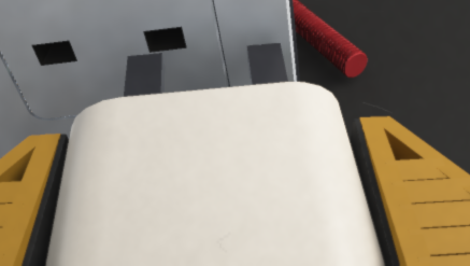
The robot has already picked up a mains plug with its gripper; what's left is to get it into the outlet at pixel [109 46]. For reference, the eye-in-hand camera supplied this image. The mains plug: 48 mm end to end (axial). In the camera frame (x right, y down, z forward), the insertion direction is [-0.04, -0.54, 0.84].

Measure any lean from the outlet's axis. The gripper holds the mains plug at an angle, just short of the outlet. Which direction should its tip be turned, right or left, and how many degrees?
Right, 6.8 degrees
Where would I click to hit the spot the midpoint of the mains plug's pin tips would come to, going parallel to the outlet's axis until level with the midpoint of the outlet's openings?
(206, 42)
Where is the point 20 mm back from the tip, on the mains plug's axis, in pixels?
(210, 149)
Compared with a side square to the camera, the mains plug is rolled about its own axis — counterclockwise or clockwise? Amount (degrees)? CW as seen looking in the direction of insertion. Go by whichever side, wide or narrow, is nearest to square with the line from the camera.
2.2° counterclockwise
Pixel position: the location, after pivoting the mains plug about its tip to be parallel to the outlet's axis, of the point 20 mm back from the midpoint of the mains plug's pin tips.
(200, 134)
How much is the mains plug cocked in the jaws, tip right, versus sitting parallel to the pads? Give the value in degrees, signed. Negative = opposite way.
-3.1
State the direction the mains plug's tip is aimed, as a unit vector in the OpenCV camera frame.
[-0.11, -0.68, 0.72]
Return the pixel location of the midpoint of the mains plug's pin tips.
(205, 54)
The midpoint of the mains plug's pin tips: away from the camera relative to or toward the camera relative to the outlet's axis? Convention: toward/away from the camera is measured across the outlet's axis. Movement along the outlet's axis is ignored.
Toward
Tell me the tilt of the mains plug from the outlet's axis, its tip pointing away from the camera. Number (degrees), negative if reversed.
-9.6
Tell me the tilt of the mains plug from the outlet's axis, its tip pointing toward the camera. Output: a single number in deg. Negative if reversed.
+9.6
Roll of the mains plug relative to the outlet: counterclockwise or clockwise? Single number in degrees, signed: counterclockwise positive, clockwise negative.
-5.7
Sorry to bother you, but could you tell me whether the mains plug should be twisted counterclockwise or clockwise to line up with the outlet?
Counterclockwise
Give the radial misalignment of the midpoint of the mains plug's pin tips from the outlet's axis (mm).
18.8
